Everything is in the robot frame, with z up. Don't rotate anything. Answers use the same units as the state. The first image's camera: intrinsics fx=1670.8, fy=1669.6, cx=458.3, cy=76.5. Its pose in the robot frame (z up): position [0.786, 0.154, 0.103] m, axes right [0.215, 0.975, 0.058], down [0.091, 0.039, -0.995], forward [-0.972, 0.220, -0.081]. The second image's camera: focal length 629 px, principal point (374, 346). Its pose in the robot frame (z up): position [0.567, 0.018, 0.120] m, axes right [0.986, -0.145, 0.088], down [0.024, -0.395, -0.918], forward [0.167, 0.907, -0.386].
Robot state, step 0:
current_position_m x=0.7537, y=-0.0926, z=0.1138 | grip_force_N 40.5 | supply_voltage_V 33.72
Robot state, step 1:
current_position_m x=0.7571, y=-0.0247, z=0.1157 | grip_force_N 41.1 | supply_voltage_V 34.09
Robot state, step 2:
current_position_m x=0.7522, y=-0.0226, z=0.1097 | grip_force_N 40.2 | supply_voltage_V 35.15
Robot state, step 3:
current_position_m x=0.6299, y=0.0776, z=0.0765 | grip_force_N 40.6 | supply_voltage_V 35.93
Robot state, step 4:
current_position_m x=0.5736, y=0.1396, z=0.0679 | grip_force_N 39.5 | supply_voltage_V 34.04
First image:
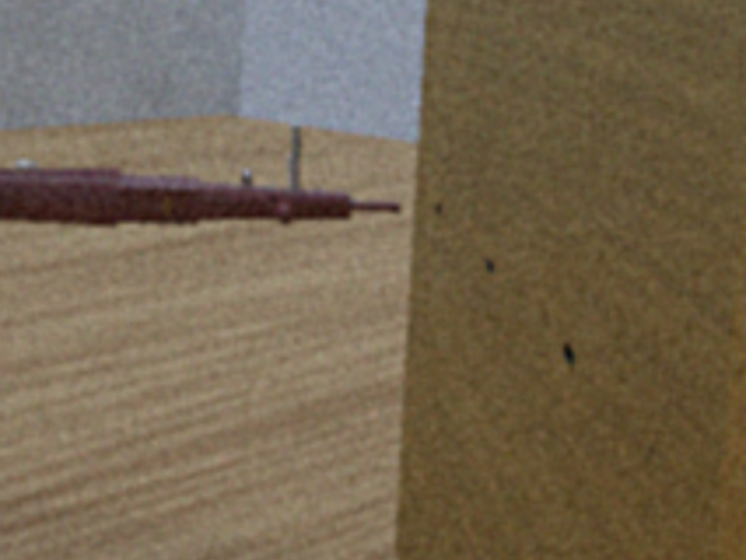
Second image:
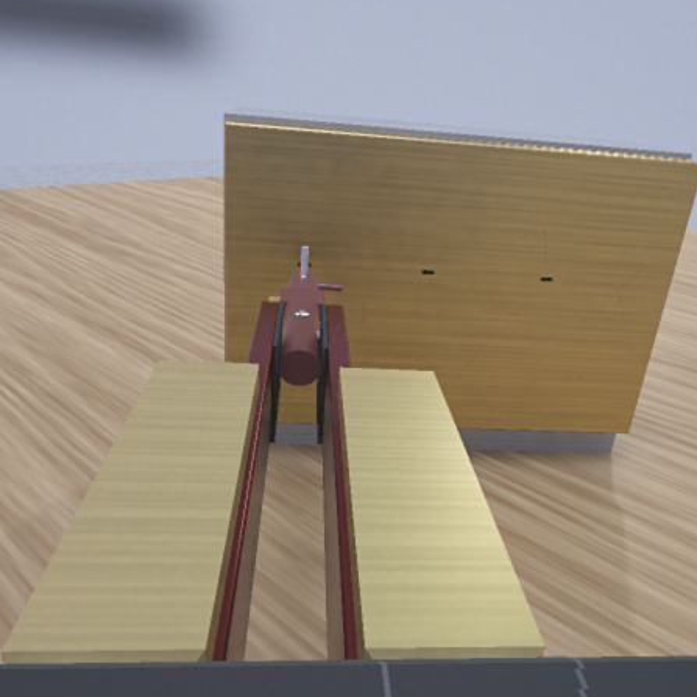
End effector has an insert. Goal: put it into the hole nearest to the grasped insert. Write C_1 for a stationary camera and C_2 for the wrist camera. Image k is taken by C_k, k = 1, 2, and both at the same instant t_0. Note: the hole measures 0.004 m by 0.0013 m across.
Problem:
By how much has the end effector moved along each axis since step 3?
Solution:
x=-0.0563, y=0.0620, z=-0.0086
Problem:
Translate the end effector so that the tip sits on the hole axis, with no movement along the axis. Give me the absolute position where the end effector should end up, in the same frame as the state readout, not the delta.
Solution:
x=0.5736, y=0.1396, z=0.0679
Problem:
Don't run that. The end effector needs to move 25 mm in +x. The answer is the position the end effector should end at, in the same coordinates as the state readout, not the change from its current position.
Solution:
x=0.5986, y=0.1396, z=0.0679
